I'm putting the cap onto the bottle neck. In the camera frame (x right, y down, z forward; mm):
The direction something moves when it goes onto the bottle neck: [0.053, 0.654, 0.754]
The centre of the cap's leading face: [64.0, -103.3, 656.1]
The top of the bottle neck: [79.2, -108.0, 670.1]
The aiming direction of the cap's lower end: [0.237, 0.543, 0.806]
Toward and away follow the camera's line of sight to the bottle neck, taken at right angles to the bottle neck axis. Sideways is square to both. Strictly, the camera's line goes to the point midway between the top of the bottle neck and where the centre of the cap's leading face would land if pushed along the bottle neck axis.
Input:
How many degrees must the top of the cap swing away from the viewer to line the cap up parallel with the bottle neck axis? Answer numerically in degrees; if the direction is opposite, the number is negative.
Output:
8

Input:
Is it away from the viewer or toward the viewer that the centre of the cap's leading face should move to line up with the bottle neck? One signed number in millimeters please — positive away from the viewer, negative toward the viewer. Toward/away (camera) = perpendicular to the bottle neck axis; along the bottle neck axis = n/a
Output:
14.0

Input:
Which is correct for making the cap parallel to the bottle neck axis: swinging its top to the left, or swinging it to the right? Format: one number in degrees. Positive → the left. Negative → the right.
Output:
-10

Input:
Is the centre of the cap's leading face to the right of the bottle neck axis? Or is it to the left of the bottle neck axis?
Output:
left
